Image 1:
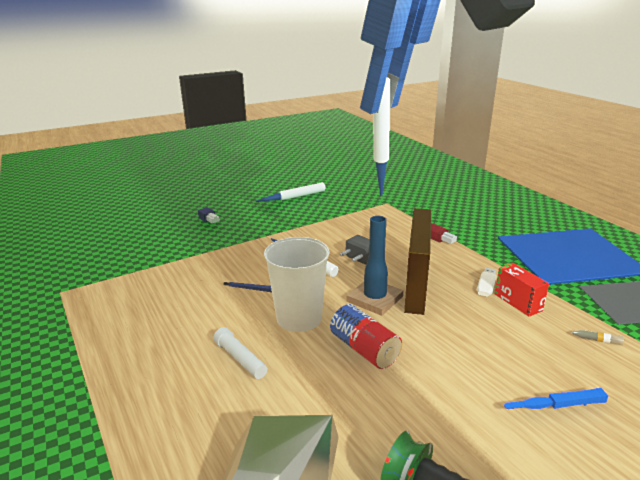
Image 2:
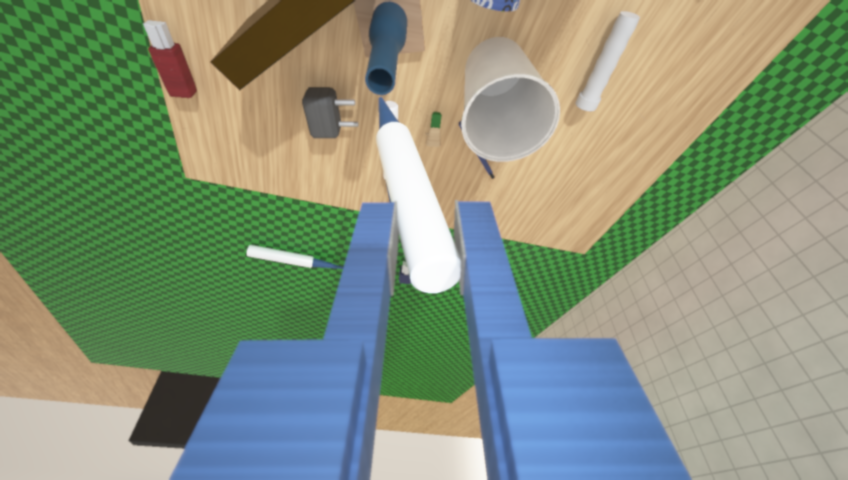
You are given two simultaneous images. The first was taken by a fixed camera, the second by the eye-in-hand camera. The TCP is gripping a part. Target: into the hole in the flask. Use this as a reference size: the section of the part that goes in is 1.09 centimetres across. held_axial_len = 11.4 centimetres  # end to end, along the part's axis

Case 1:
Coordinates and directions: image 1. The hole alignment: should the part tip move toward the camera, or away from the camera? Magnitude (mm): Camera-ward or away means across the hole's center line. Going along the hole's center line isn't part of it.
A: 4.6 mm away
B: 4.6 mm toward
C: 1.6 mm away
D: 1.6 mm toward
A
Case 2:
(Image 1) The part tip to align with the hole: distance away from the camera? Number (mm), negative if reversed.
4.6
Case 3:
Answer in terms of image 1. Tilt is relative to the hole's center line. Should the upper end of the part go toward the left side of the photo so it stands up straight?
No
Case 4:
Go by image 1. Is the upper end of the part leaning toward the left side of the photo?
Yes
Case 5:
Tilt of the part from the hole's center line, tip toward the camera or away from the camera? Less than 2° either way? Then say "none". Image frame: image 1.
away
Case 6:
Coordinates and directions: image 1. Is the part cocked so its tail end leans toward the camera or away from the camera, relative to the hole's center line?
toward
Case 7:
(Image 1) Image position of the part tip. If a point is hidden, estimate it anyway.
(381, 195)
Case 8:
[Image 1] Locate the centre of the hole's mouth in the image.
(378, 219)
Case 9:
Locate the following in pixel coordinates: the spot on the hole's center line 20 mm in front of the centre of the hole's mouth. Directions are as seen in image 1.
(379, 200)
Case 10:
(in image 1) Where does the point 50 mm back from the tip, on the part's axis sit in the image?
(381, 149)
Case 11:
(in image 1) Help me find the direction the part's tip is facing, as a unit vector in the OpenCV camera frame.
[0.08, 0.76, 0.65]
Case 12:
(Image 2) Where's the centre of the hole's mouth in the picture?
(380, 80)
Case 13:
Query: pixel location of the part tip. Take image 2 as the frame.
(380, 99)
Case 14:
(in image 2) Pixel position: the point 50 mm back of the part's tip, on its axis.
(397, 151)
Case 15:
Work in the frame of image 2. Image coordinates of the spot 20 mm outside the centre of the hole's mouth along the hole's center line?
(377, 100)
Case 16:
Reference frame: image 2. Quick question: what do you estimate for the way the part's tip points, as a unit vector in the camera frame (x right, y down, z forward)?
[-0.21, -0.66, 0.72]
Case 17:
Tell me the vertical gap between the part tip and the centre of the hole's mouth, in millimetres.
27.1 mm
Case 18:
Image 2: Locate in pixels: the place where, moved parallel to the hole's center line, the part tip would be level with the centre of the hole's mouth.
(384, 72)
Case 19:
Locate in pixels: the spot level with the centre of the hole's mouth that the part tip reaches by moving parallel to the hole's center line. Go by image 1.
(380, 221)
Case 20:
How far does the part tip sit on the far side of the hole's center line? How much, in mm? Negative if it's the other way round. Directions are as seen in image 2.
-4.7
